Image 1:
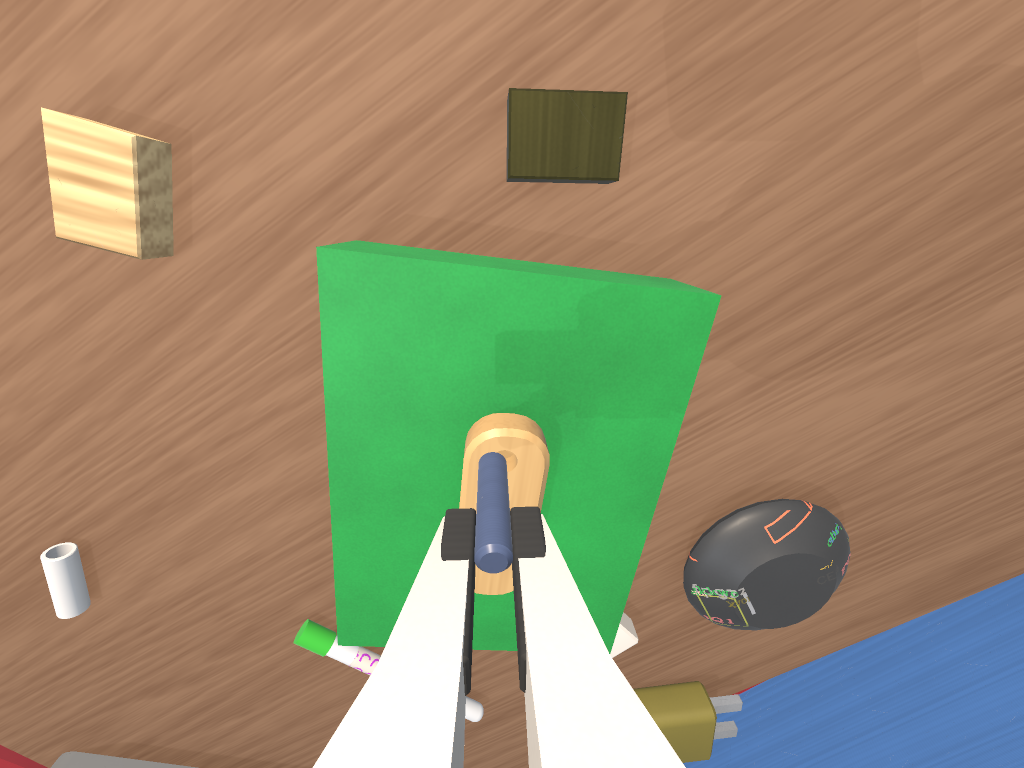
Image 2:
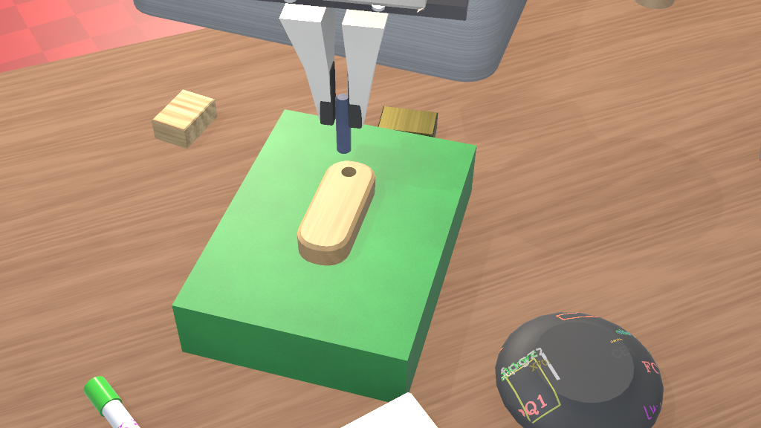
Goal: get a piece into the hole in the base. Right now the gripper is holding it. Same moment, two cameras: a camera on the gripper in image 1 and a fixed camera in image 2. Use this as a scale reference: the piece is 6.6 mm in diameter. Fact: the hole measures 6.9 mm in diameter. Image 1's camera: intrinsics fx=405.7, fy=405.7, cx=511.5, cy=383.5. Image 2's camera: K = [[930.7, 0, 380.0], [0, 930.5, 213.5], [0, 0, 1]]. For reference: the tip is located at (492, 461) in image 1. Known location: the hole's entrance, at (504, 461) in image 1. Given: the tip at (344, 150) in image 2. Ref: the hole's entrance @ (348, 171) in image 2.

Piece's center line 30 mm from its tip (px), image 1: (493, 561)
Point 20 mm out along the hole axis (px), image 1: (507, 513)
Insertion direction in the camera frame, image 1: [-0.05, -0.38, 0.92]
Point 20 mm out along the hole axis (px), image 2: (348, 137)
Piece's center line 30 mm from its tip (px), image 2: (342, 97)
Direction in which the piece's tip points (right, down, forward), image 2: [-0.01, 0.71, 0.71]
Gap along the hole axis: 7.9 mm
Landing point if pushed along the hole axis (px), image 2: (344, 163)
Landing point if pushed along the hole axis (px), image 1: (492, 444)
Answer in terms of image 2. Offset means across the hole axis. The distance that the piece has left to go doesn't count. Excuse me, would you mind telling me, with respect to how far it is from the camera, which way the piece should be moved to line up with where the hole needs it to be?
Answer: Nearer the camera
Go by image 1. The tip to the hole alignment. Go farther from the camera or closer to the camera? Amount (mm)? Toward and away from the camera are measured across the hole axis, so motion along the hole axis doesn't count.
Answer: Farther, 5.2 mm
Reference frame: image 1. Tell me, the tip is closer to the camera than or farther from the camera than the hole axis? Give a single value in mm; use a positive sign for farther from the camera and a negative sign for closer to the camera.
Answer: -5.2
